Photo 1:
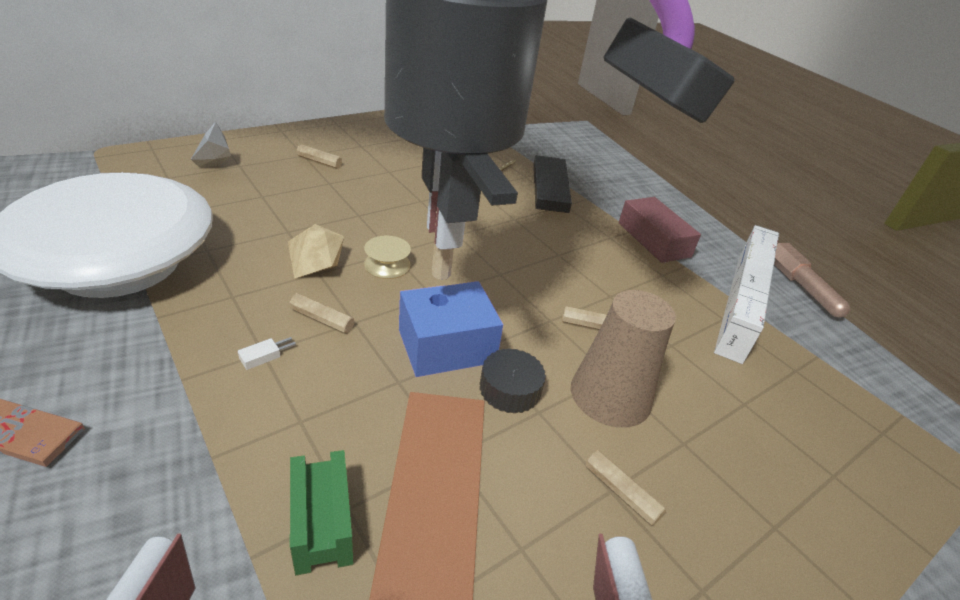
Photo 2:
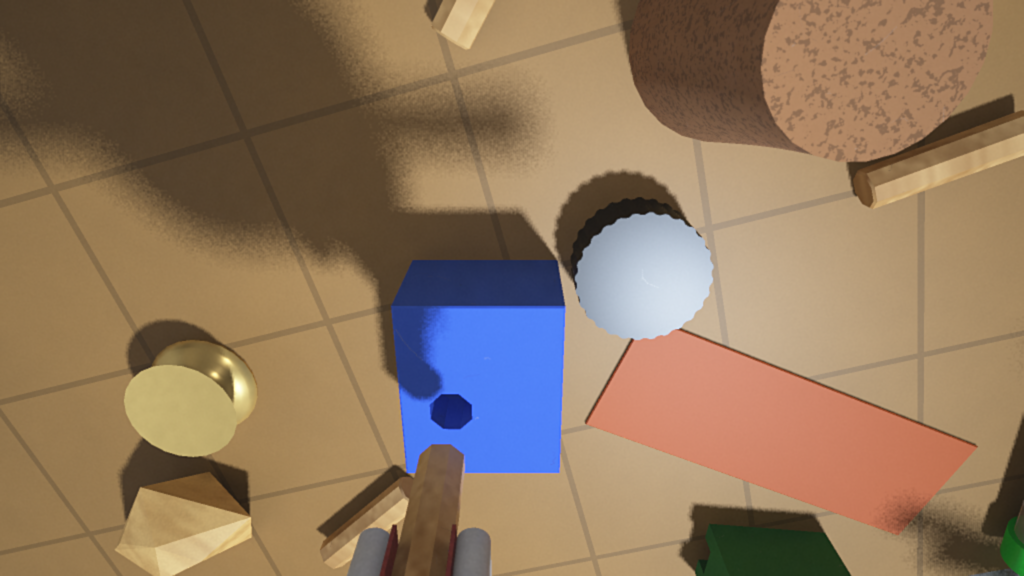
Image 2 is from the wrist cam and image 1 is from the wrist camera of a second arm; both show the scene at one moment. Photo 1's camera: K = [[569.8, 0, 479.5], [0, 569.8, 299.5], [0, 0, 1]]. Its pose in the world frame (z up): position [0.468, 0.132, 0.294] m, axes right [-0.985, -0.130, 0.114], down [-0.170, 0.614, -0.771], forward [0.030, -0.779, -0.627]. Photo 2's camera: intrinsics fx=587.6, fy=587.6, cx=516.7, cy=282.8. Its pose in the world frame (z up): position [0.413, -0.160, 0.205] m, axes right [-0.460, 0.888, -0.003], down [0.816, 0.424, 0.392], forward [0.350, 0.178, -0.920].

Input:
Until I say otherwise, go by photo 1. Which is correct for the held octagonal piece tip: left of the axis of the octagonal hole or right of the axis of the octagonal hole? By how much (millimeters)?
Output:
0 mm
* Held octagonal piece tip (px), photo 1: (441, 274)
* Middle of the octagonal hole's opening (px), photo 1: (438, 300)
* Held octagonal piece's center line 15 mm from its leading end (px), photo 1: (443, 253)
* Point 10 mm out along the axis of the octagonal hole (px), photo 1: (440, 287)
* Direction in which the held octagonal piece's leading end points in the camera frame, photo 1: [-0.12, 0.77, 0.63]
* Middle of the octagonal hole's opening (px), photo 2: (451, 411)
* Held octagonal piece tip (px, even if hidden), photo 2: (442, 460)
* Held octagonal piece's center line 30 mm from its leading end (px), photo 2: (423, 567)
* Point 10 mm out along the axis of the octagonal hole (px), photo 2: (446, 435)
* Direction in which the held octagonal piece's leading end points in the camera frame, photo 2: [0.00, -0.39, 0.92]
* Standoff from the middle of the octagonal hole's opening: 19 mm
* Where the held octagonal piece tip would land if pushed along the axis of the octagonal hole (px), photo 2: (451, 411)
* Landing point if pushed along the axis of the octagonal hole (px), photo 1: (438, 300)
